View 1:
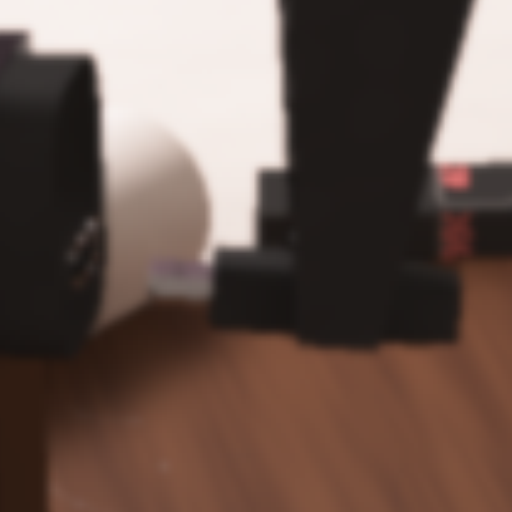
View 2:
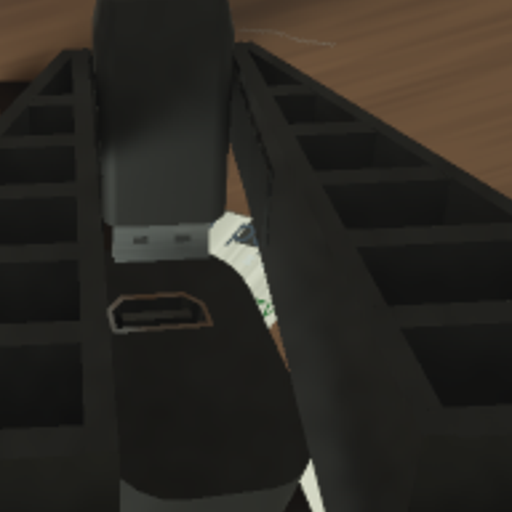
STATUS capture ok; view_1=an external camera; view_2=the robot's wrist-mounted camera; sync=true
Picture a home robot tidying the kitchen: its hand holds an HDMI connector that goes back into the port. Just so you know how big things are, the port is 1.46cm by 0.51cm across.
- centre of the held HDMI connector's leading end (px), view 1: x=148, y=281
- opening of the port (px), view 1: x=85, y=254
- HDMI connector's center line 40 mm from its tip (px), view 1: x=425, y=304
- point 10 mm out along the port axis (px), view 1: x=153, y=256
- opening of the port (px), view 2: x=158, y=311
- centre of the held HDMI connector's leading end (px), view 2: x=159, y=251
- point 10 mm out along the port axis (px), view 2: x=173, y=266
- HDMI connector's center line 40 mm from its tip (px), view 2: x=161, y=16
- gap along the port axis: 0.0090 m
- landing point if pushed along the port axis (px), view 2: x=147, y=290
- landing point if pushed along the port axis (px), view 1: x=87, y=279
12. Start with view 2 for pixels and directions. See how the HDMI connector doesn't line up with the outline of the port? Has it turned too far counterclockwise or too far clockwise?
clockwise
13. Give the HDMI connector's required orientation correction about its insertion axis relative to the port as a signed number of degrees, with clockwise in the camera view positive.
-11°
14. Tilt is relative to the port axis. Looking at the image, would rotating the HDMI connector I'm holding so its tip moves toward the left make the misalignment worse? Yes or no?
No
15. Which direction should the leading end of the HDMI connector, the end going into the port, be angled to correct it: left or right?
left
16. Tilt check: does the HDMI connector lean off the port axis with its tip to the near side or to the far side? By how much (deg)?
near side, 1°
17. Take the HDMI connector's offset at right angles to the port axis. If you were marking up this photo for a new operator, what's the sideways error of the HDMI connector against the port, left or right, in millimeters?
Left, 2.5 mm
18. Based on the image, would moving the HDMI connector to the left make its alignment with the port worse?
Yes
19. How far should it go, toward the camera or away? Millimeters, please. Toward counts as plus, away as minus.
+3.2 mm
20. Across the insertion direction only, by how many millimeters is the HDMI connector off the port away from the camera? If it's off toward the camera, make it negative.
+3.2 mm
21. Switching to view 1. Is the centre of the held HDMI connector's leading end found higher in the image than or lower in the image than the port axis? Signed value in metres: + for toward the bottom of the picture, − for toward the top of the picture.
+0.0035
